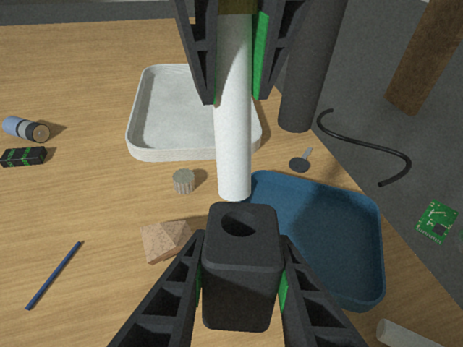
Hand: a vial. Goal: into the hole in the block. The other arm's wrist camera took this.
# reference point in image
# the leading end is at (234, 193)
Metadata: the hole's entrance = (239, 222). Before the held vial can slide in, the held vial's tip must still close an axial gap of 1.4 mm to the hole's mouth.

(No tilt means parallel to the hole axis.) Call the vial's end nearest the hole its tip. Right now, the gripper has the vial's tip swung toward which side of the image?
Right
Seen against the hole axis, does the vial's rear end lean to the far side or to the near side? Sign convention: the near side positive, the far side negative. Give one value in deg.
-2
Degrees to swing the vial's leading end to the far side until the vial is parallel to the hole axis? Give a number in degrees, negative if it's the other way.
2
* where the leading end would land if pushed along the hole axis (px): (234, 195)
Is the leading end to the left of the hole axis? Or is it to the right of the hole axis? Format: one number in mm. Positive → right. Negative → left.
-4
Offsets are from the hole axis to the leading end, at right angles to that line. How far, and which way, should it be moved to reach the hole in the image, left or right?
4 mm right
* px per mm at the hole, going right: 2.2
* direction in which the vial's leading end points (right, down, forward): [0.03, 0.87, 0.50]
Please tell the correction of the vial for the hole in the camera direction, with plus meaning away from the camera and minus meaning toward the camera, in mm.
-20 mm
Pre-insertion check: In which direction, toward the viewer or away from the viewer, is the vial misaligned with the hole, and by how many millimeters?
Away from the viewer, 20 mm
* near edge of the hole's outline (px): (238, 236)
